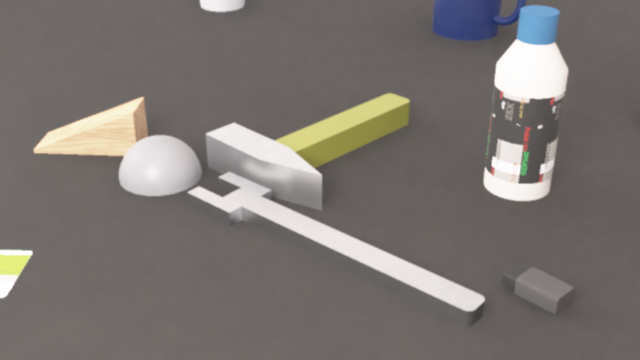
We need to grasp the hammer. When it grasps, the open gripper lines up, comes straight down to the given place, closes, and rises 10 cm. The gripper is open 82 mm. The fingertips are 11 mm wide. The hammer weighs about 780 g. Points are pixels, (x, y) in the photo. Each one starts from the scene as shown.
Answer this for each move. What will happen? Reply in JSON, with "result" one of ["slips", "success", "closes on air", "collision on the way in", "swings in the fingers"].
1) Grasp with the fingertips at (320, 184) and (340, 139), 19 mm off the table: {"result": "collision on the way in"}
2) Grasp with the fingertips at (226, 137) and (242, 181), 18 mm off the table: {"result": "slips"}
